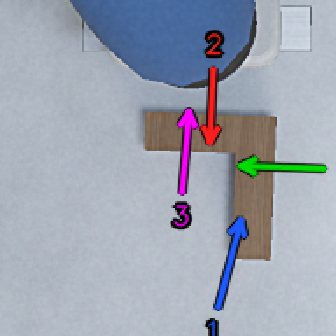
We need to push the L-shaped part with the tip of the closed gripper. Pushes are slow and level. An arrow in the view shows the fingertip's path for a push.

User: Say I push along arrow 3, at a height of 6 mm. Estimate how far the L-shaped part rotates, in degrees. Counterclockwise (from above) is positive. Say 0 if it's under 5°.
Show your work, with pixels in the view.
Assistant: The push goes from (182, 192) to (189, 111).
In the view, it goes mostly up.
The center of mass is at (230, 165).
The push's line passes left of the center of mass.
Pushing up, left of the center of mass, turns it clockwise.
Answer: -26
